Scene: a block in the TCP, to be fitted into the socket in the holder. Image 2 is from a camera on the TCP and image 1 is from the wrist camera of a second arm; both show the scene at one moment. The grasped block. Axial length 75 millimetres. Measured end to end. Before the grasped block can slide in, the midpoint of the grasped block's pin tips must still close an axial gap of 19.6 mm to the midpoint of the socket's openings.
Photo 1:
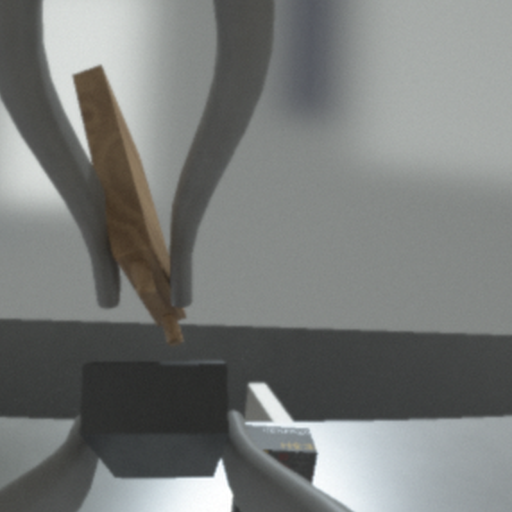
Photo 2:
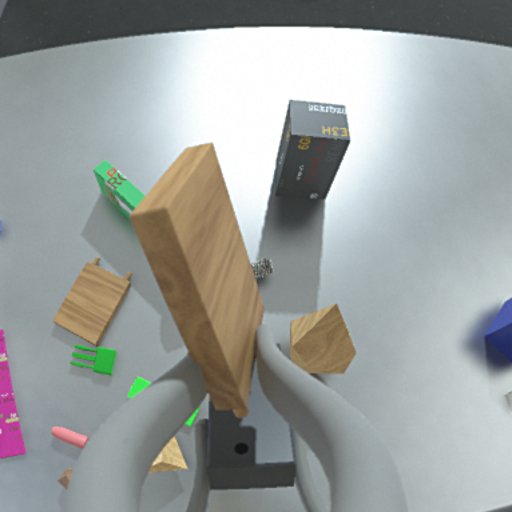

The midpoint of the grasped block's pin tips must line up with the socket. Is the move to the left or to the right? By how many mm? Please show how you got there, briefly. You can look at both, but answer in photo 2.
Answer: Tip at (250, 373), socket at (240, 410)
Gap along the axis ≈ 19.6 mm
Pushed straight in, it lands at (251, 409)
Its miss has a component of 10.9 px to the right
Scale that way ≈ 2.67 px/mm
Offset = 10.9 / 2.67 = 4.1 mm
Final answer: 4.1 mm left

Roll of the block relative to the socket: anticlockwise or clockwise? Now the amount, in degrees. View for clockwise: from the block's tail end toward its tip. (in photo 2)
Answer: 10° clockwise

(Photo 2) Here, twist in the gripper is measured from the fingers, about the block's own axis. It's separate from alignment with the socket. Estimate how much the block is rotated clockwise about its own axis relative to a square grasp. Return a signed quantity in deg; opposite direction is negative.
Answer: 10

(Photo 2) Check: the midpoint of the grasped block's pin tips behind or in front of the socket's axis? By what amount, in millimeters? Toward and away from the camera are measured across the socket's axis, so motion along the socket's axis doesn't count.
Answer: 0.1 mm behind

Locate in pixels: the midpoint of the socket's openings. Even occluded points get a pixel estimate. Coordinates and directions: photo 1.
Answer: (146, 393)

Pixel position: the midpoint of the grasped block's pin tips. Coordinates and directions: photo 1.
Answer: (163, 321)

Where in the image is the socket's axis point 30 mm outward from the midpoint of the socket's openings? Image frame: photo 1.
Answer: (148, 286)

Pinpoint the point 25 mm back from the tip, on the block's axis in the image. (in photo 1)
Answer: (142, 243)

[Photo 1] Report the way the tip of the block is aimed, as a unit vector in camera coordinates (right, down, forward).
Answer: [0.24, 0.89, -0.38]

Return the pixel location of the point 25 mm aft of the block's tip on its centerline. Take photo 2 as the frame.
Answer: (229, 319)

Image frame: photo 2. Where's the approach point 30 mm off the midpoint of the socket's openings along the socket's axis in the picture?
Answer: (237, 352)

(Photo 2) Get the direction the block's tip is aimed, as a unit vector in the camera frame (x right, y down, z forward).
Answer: [0.25, 0.83, 0.49]

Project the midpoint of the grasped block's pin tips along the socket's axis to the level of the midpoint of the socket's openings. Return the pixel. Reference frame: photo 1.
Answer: (163, 393)
